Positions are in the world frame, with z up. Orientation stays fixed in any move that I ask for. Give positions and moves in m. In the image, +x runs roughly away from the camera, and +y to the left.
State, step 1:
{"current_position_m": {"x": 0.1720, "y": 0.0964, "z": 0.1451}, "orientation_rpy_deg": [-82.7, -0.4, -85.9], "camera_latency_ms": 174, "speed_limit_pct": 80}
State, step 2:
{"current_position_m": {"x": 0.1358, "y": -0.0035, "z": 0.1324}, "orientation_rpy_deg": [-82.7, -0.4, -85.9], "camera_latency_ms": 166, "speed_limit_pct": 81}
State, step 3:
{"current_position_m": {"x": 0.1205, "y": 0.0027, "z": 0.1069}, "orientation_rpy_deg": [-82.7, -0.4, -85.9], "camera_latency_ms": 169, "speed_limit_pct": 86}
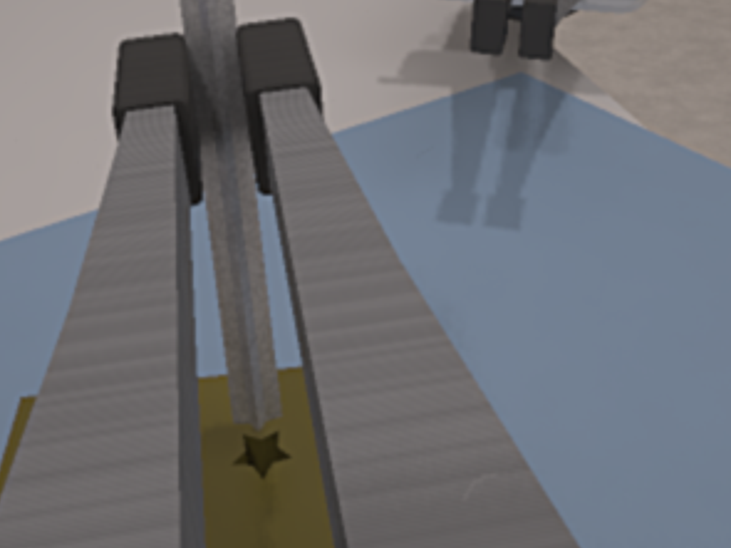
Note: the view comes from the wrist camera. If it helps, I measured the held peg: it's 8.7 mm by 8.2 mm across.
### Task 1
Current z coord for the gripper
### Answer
0.1069 m
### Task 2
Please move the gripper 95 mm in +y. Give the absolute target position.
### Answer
{"x": 0.1205, "y": 0.0977, "z": 0.1069}
